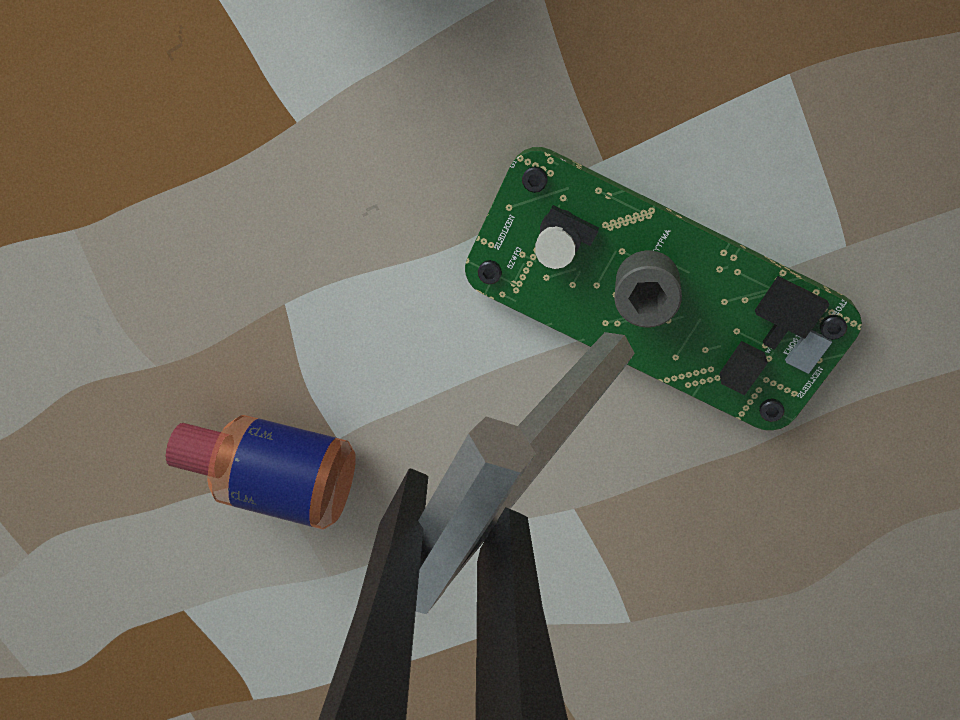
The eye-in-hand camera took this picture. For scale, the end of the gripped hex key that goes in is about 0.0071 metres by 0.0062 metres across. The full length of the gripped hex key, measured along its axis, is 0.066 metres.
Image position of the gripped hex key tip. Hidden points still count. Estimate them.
x=615, y=349
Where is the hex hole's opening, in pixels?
x=647, y=297
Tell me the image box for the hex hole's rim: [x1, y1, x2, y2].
[629, 281, 666, 313]
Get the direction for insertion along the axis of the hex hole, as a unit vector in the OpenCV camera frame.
[0.17, -0.43, 0.88]
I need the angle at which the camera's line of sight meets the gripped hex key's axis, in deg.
31.3°
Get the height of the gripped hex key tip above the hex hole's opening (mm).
20.6 mm
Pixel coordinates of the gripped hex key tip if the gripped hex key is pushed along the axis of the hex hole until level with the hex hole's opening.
x=618, y=303
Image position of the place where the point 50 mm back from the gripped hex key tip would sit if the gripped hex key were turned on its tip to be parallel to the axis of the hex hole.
x=603, y=528
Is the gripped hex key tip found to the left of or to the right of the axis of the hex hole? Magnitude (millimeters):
Left, 5.5 mm
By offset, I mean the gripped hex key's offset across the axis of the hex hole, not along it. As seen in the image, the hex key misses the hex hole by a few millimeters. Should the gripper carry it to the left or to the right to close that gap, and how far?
To the right, 5.5 mm
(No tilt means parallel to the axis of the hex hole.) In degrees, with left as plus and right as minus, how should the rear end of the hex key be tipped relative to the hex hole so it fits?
-18.1°
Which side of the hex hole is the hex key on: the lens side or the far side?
the far side
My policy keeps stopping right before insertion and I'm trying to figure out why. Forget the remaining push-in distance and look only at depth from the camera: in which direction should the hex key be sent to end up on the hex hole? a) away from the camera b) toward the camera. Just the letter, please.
b
